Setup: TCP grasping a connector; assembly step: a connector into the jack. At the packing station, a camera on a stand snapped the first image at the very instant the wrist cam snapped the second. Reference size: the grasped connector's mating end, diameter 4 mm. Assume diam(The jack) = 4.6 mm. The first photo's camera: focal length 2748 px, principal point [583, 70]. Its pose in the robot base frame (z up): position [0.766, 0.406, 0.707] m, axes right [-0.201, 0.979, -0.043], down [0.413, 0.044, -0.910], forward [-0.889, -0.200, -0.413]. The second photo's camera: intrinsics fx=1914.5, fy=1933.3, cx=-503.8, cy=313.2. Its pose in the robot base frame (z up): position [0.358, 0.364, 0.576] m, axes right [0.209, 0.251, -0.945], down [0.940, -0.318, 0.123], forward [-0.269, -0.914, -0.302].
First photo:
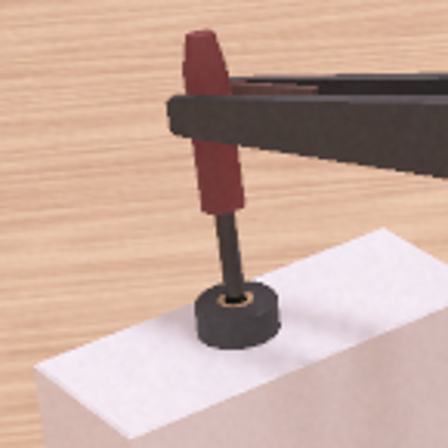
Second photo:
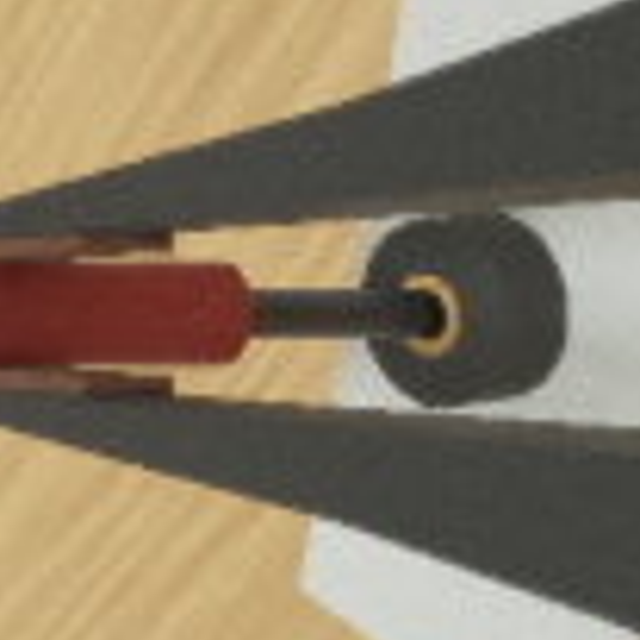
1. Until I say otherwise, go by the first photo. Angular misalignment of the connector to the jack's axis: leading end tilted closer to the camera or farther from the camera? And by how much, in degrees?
Closer, 10°
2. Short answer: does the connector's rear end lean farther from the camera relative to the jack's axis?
Yes
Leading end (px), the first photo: [235, 296]
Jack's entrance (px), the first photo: [235, 299]
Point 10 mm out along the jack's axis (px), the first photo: [230, 253]
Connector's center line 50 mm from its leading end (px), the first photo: [201, 45]
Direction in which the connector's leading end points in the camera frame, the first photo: [0.10, 0.96, 0.25]
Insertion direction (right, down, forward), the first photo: [0.04, 0.91, 0.41]
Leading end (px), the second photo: [422, 313]
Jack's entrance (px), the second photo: [427, 314]
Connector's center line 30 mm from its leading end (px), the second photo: [86, 313]
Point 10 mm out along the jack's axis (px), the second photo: [329, 330]
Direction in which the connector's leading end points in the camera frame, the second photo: [0.98, 0.00, 0.18]
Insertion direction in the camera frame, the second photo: [0.95, -0.12, 0.30]
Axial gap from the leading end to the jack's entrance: 0.4 mm
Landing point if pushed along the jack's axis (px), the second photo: [426, 313]
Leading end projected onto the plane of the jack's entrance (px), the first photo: [235, 298]
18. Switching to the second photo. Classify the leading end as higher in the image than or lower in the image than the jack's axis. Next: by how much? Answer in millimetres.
Higher, 0.2 mm
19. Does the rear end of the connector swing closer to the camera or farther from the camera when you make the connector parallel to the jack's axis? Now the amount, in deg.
Closer, 7°
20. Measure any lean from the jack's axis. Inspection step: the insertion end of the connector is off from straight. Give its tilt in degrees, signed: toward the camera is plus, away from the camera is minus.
7°
